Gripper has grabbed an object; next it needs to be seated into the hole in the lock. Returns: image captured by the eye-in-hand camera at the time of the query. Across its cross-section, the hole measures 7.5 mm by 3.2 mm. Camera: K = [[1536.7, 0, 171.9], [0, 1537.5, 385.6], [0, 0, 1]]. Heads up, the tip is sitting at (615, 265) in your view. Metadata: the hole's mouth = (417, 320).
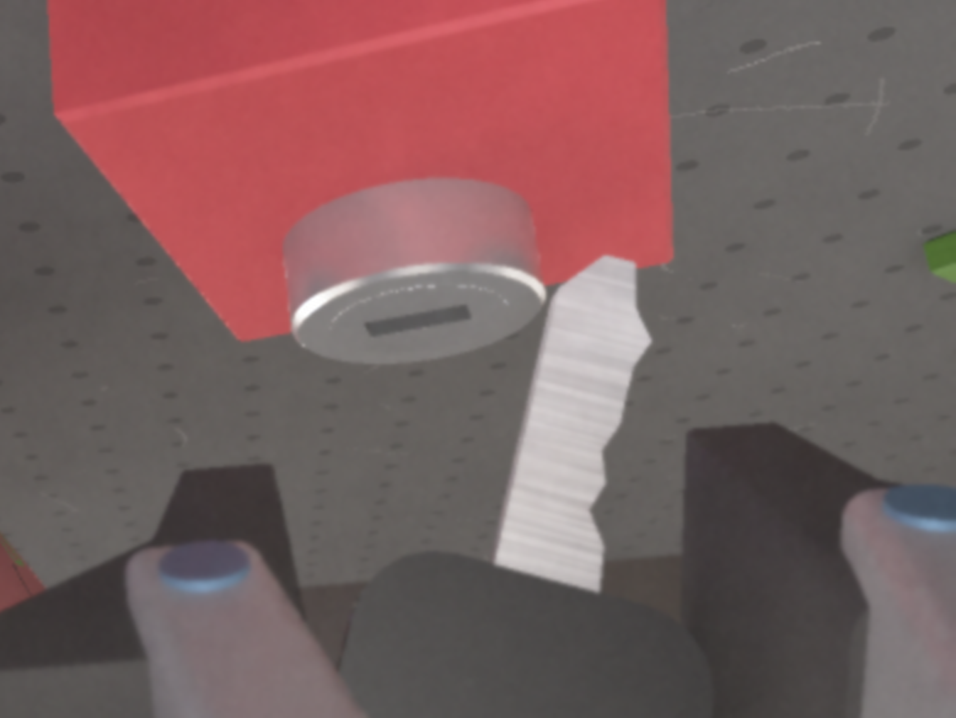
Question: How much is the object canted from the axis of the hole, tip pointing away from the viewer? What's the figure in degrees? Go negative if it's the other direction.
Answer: 0
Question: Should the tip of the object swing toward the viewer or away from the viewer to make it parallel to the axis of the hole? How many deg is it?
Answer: 0°
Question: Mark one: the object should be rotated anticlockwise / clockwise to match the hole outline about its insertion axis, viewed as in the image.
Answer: anticlockwise
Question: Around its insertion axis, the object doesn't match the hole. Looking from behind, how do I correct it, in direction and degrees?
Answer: Counter-clockwise by 16°
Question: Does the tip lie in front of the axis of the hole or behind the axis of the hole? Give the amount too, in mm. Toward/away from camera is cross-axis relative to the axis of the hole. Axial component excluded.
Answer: 5.7 mm in front
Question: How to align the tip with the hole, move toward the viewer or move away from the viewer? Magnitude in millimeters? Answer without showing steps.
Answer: 5.7 mm away
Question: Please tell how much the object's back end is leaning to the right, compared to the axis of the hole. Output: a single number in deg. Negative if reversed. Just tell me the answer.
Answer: -21
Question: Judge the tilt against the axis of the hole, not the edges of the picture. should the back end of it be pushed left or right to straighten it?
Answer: right
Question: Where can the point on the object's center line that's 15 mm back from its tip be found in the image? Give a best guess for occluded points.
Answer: (567, 477)
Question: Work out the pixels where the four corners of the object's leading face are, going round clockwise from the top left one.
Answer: (604, 255), (635, 262), (626, 275), (596, 267)
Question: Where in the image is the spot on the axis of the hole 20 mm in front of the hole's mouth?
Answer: (455, 591)
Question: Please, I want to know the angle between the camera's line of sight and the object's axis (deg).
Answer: 69
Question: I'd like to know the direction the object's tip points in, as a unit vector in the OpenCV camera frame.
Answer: [0.27, -0.93, 0.23]
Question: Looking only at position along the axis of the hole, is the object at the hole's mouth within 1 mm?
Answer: yes
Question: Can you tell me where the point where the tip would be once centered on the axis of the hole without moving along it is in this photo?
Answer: (419, 328)
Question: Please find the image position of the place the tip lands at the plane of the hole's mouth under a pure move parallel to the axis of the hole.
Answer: (614, 256)
